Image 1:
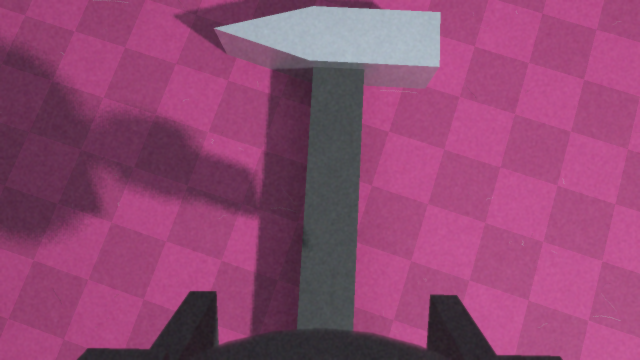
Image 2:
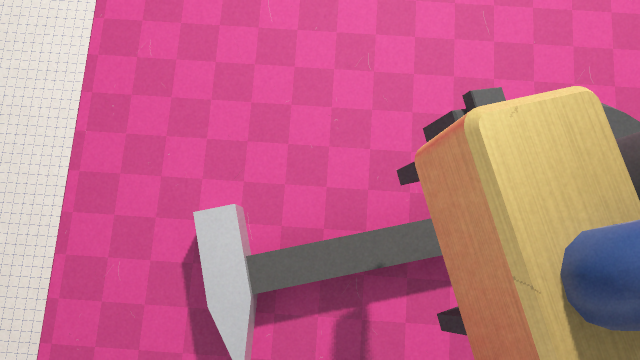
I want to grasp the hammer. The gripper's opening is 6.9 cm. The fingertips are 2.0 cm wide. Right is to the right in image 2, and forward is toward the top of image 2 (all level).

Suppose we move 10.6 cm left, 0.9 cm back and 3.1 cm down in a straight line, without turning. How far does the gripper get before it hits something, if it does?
All the way
